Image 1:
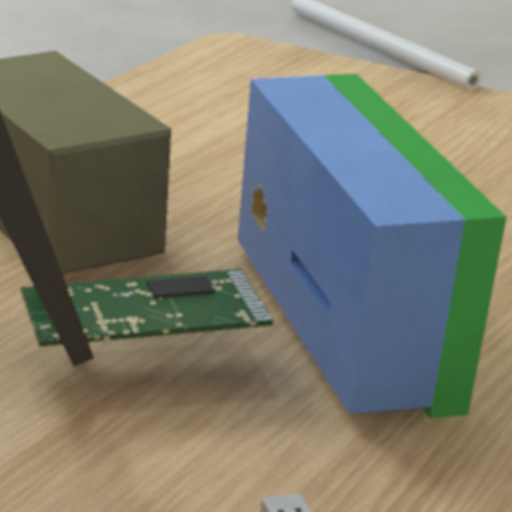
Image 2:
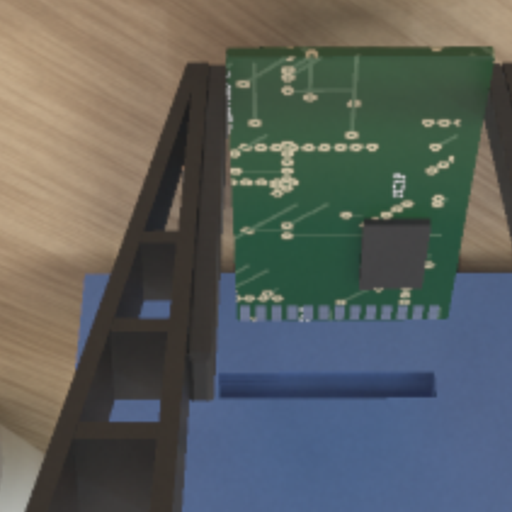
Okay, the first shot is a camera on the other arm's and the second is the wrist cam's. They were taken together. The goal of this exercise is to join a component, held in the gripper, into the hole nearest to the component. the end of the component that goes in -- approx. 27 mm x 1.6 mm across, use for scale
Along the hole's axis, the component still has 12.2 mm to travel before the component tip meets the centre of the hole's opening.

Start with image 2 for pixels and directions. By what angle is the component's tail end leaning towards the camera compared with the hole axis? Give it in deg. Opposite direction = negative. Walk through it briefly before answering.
If it were straight, the component would be seen about 27° from end-on
It's seen about 28° from end-on
Its tail end leans 28 - 27 = 1° away from the camera, so its tip points towards the camera
Answer: -1

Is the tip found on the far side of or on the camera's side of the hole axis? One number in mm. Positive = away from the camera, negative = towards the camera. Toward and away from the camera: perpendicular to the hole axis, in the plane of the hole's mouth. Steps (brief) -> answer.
Image 2: tip at [342, 315], hole at [326, 385]
Image 1: tip at [256, 296], hole at [309, 281]
Let g be the gap along the axis, d the offset away from image 2's camera, and s the offset to the right in image 2
s ≈ 1.4 mm
In image 2 it looks 8.6 mm out along the axis: 0.41 g + 0.91 d - 0.01 s = 8.6
In image 1 it looks 12.6 mm out along the axis: 0.95 g + 0.18 d + 0.27 s = 12.6
Solving: g = 12.1 mm, d = 4.0 mm
Answer: 4.0
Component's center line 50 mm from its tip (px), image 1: [50, 314]
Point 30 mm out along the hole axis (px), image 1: [187, 290]
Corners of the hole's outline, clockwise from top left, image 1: [292, 248], [330, 302], [328, 316], [290, 261]
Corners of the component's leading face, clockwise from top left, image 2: [237, 310], [446, 309], [447, 320], [237, 321]
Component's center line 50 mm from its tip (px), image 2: [358, 82]
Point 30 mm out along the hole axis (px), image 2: [333, 274]
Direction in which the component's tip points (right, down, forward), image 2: [-0.01, 0.69, 0.73]
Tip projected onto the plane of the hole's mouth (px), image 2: [339, 357]
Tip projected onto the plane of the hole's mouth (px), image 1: [305, 292]
